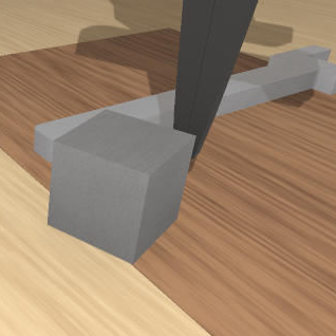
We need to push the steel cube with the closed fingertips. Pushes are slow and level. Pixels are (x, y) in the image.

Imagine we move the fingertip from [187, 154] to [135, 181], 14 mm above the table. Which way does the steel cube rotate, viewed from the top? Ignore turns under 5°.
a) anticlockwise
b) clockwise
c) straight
c
